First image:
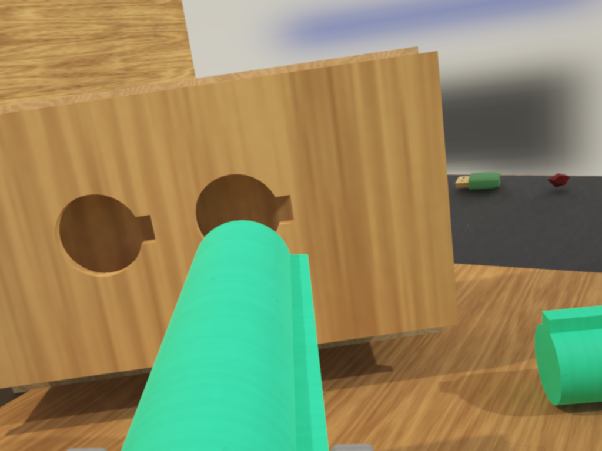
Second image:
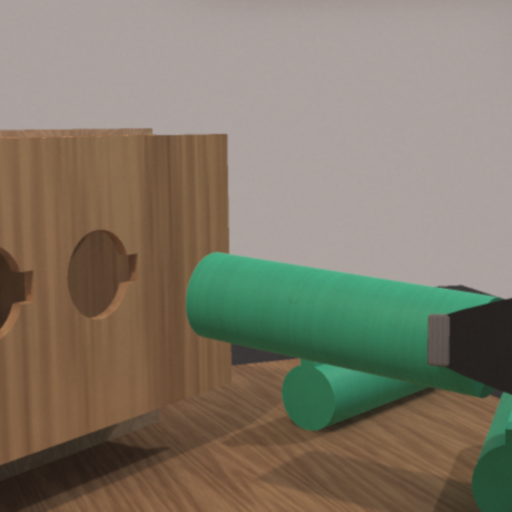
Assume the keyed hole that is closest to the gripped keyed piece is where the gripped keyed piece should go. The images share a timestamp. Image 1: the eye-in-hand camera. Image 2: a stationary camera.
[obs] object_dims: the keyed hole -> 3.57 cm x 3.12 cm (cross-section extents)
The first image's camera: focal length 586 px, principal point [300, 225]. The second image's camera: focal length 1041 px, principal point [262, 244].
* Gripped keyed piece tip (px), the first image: [243, 266]
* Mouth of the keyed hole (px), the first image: [237, 216]
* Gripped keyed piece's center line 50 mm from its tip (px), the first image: [228, 360]
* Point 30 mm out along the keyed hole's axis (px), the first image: [229, 239]
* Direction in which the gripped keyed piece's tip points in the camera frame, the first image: [-0.03, -0.33, 0.94]
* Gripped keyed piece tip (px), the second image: [212, 294]
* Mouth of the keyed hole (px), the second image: [99, 274]
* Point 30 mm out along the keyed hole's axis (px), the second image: [166, 280]
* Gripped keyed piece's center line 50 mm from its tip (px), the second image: [345, 320]
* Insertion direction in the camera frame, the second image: [-0.83, -0.05, 0.56]
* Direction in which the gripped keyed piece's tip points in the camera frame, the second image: [-0.82, -0.12, 0.55]
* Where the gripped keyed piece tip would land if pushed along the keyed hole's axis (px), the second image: [109, 285]
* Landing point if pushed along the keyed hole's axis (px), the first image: [251, 226]
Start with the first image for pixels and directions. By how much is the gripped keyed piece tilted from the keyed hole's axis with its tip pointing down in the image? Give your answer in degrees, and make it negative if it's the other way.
-4.3
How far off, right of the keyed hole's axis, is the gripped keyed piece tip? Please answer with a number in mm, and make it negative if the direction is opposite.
5.2
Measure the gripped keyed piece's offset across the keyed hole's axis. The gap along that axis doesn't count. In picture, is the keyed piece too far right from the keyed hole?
Yes
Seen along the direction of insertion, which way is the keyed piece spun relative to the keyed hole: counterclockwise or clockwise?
It's spun clockwise.
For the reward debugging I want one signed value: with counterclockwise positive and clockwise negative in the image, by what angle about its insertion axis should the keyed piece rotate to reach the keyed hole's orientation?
8.0°
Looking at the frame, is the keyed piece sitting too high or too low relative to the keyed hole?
Too low
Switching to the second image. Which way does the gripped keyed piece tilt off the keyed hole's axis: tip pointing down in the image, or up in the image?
Up
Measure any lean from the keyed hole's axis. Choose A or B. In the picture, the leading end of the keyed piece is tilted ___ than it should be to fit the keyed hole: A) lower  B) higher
B
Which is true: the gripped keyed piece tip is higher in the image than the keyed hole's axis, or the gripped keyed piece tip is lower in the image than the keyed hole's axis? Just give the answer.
Lower
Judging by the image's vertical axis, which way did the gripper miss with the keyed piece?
Down
